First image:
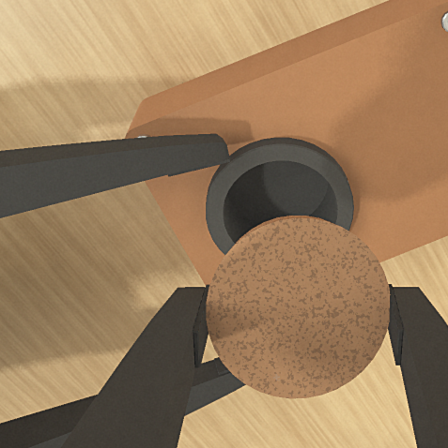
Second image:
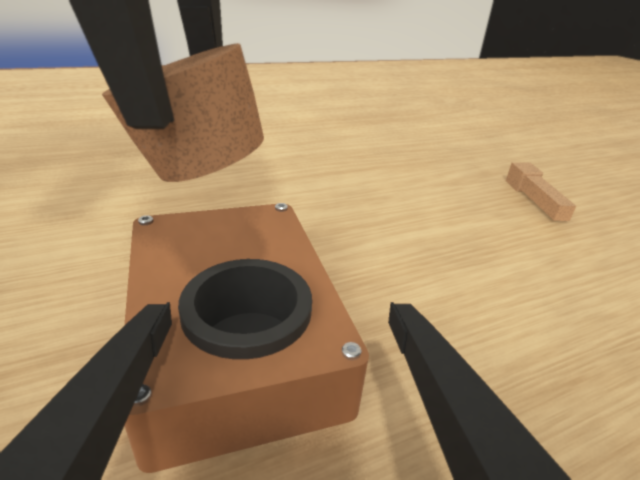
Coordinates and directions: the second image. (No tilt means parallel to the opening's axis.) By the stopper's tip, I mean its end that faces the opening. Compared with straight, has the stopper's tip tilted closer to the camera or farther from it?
Closer to the camera.

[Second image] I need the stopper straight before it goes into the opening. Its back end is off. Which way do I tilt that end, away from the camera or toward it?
Toward the camera.

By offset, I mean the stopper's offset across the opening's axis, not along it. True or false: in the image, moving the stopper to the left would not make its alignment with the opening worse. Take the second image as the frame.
False

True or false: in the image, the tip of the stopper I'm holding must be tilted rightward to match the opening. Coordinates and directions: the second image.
False

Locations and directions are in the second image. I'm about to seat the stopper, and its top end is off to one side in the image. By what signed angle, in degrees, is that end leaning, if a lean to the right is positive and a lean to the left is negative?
-19.5°

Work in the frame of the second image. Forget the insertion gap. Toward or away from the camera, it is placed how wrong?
Too far away from the camera
